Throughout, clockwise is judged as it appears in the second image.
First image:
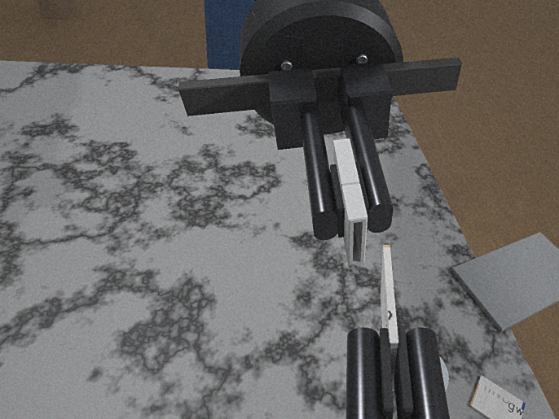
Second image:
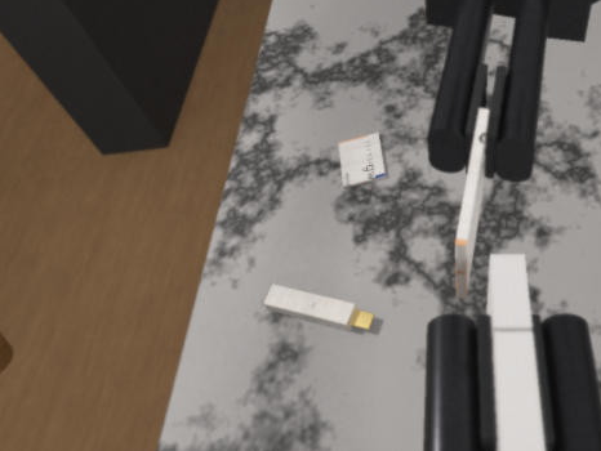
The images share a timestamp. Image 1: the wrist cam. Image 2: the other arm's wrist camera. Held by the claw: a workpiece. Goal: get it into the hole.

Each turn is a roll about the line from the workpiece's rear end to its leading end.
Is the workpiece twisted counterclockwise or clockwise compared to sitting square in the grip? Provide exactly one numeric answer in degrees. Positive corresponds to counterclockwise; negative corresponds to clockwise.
0
